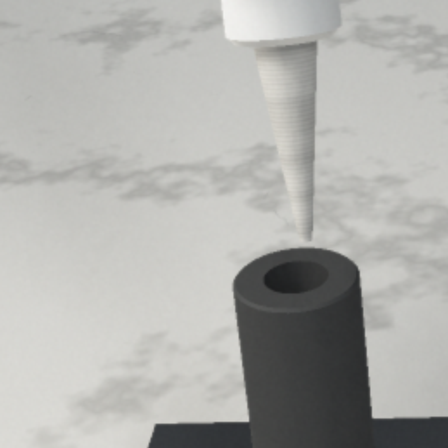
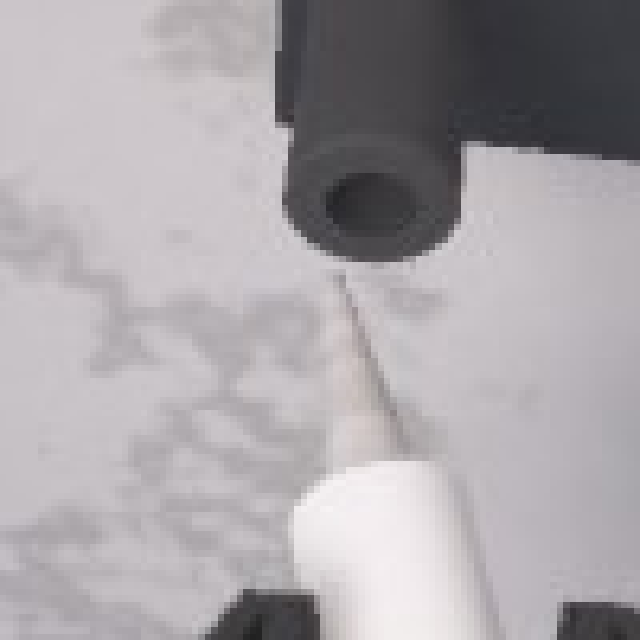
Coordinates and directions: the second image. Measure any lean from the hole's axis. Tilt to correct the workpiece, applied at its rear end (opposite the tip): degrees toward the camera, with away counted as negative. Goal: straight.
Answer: -2°
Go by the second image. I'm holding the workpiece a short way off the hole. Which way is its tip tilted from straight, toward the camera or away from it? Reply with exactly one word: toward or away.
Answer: away
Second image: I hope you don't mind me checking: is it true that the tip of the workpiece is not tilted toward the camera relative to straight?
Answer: Yes
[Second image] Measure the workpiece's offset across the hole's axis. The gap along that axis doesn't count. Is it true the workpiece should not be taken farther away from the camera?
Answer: Yes
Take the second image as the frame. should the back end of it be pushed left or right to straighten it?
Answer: left
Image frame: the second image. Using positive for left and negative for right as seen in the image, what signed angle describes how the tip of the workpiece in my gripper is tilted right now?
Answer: 12°
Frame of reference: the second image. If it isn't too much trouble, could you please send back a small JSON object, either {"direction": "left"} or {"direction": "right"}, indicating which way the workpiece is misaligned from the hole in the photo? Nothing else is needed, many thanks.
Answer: {"direction": "left"}
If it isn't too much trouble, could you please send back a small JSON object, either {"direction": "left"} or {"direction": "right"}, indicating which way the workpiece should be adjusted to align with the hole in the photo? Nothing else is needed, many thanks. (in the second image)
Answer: {"direction": "right"}
